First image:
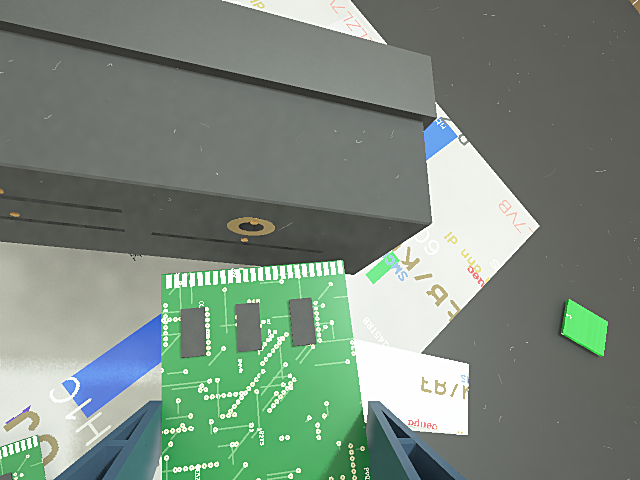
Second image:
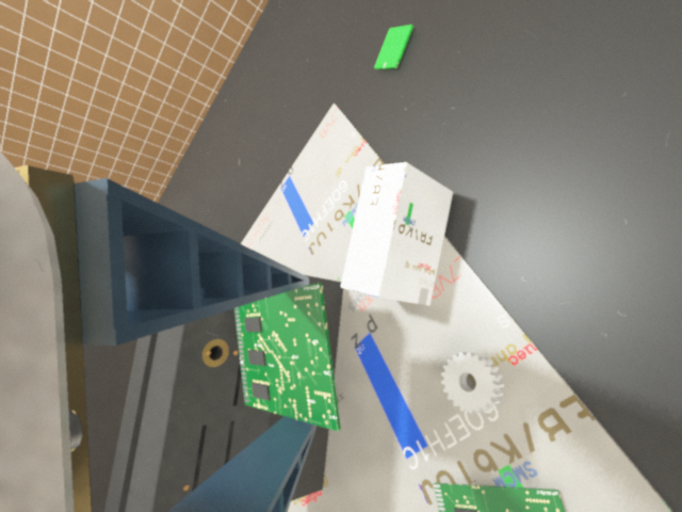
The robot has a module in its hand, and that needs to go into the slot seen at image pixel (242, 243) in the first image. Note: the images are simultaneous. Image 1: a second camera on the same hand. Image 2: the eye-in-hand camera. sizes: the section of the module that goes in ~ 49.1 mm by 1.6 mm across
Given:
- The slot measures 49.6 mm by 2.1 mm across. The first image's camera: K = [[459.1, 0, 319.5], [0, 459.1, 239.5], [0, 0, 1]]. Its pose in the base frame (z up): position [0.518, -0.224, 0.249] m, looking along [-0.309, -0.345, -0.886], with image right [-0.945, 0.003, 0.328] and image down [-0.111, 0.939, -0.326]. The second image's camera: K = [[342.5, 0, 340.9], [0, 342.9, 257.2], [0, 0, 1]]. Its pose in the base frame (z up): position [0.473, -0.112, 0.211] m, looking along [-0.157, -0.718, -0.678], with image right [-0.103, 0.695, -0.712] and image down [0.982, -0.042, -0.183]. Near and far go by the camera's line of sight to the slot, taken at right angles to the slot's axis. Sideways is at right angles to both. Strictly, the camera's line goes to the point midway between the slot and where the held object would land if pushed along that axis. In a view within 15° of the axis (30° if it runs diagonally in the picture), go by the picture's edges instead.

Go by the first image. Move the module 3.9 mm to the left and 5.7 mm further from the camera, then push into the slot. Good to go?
No. Tilt the module's rear end 6.5° to the left, pivoting on its leading end. Roll it 12.8° clockwise, as seen from its rear end. Then make that move, and guide it straight in.
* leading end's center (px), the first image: (254, 267)
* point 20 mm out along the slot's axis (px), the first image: (238, 311)
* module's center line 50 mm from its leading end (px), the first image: (268, 468)
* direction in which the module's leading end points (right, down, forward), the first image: [-0.11, -0.94, 0.31]
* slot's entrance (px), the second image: (242, 352)
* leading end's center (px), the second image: (240, 349)
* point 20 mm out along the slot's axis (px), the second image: (264, 359)
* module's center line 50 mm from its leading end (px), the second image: (308, 354)
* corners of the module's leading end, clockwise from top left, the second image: (233, 297), (236, 297), (247, 402), (244, 403)
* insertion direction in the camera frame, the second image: [-0.69, 0.04, 0.72]
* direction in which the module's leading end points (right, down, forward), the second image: [-0.70, 0.15, 0.70]
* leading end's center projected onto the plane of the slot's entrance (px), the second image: (231, 346)
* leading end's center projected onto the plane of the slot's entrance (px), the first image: (256, 237)
